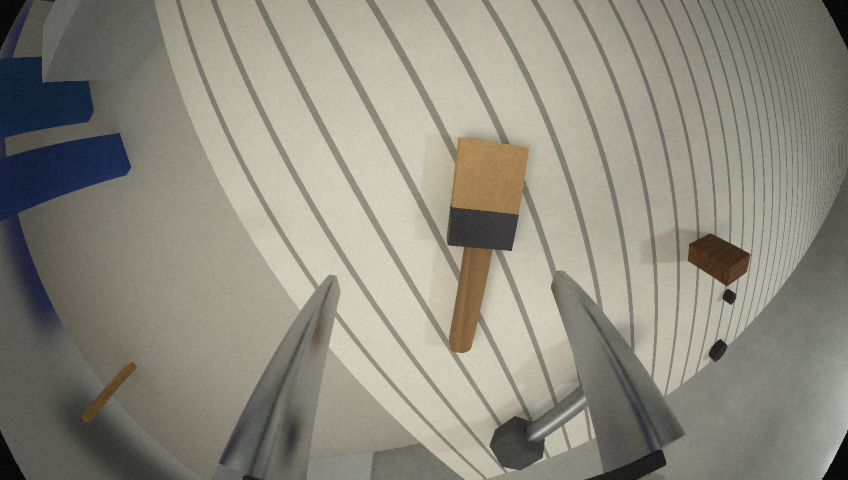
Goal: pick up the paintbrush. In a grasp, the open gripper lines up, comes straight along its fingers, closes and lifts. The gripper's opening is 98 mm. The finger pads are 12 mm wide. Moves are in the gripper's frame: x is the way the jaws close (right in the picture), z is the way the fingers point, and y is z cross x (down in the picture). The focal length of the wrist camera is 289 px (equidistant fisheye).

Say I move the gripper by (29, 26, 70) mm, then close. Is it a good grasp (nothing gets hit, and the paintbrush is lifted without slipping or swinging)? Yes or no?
Yes

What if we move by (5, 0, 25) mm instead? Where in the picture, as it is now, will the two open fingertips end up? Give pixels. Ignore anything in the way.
(358, 249) and (544, 246)

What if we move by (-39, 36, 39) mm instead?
(307, 280) and (458, 281)

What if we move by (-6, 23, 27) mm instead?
(346, 280) and (517, 277)

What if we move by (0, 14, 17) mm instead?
(351, 281) and (535, 277)
